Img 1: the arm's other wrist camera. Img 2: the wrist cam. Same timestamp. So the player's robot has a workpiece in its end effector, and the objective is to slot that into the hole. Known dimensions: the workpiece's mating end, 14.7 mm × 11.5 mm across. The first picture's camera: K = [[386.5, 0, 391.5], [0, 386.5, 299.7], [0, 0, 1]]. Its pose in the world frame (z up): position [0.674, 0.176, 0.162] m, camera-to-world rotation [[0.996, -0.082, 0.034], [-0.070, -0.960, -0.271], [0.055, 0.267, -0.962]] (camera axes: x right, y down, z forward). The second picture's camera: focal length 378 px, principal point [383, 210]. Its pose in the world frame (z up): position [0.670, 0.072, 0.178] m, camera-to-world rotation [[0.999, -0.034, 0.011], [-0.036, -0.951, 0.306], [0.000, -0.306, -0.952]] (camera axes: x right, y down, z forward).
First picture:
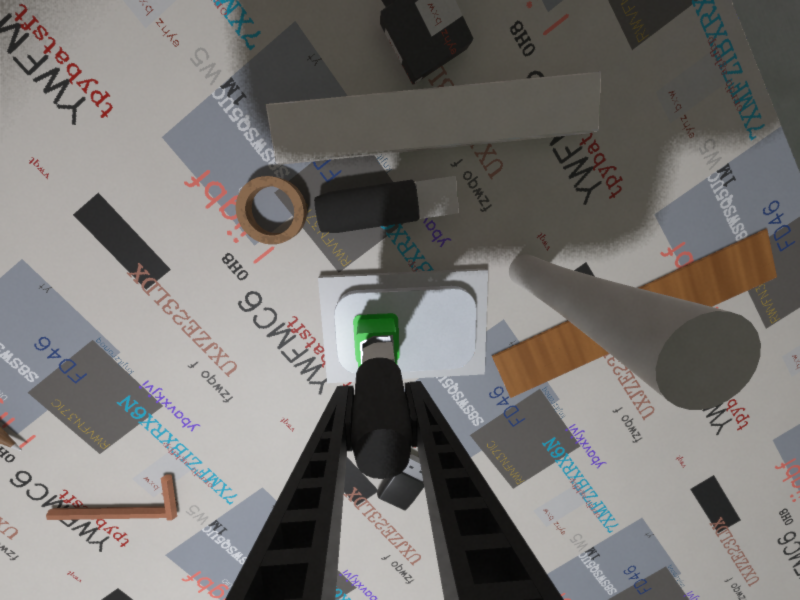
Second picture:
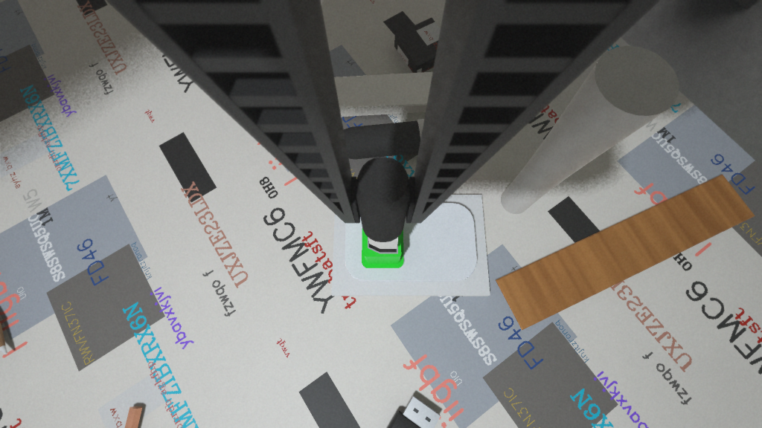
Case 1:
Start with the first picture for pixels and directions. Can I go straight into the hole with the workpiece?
Yes. It's lined up and straight, so slide it straight in.
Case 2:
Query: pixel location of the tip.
[378, 359]
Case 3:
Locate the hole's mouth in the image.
[377, 354]
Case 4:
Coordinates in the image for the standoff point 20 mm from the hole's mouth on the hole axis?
[378, 377]
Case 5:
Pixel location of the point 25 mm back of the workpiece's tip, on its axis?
[379, 391]
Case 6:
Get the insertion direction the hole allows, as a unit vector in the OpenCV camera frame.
[-0.05, -0.27, 0.96]
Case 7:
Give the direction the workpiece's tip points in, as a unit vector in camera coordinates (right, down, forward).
[-0.05, -0.26, 0.96]
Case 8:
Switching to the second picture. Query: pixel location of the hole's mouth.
[382, 235]
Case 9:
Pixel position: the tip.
[383, 232]
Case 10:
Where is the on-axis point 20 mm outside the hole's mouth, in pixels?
[382, 222]
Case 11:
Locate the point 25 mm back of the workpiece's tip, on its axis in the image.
[383, 214]
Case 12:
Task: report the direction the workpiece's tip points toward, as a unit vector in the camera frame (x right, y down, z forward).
[0.00, 0.31, 0.95]
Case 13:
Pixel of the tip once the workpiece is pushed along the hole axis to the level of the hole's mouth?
[383, 235]
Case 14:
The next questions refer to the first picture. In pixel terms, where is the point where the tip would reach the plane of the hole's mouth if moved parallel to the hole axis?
[377, 354]
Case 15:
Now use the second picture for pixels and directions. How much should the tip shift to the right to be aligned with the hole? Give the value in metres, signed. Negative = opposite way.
-0.0001
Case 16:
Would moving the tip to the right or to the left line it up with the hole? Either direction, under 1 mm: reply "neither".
neither
